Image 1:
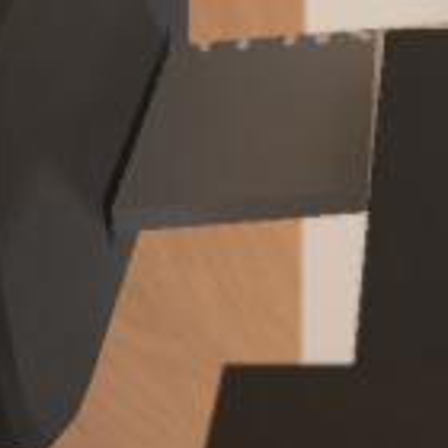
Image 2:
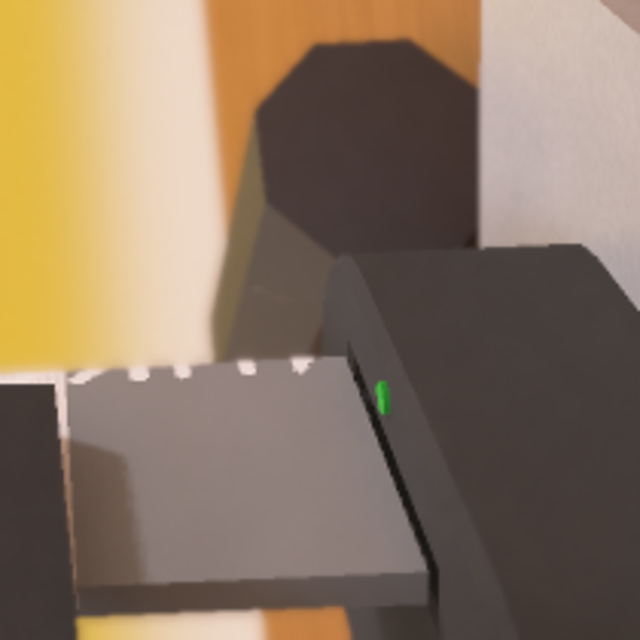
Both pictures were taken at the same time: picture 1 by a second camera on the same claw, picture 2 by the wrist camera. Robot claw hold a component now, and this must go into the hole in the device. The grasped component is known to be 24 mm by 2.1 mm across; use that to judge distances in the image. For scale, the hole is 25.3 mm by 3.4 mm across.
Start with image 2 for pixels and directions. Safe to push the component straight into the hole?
Yes. It's lined up and straight, so slide it straight in.
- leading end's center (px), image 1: [144, 128]
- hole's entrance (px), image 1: [142, 124]
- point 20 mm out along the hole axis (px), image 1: [373, 106]
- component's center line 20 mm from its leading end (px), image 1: [375, 110]
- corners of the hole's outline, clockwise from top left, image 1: [168, 30], [173, 62], [110, 241], [104, 202]
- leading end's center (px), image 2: [385, 466]
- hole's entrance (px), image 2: [387, 468]
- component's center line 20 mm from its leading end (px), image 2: [68, 481]
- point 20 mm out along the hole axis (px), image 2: [71, 481]
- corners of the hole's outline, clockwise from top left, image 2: [348, 344], [436, 570], [436, 624], [348, 388]
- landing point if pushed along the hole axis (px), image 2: [388, 466]
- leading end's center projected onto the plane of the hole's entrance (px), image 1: [142, 128]
